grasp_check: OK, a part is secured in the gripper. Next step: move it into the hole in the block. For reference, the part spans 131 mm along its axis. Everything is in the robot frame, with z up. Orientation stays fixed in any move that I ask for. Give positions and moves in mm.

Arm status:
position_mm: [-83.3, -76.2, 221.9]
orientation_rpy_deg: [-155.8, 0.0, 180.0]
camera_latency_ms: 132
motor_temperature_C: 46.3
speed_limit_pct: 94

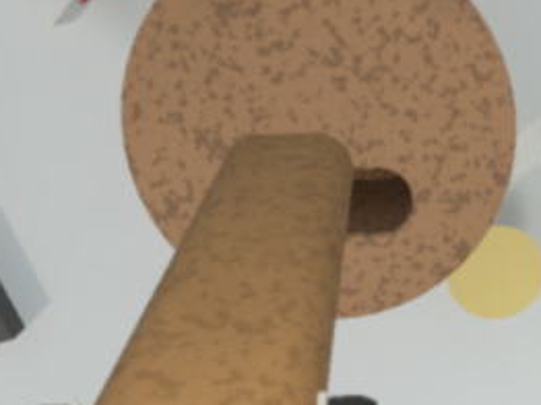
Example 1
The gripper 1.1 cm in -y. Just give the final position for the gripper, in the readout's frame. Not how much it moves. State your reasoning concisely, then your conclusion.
Now at [-83.3, -76.2, 221.9]
Move by [0.0, -11.0, 0.0]
x: -83.3 + 0.0 = -83.3
y: -76.2 - 11.0 = -87.2
z: 221.9 + 0.0 = 221.9
Answer: [-83.3, -87.2, 221.9]
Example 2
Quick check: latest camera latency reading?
132 ms
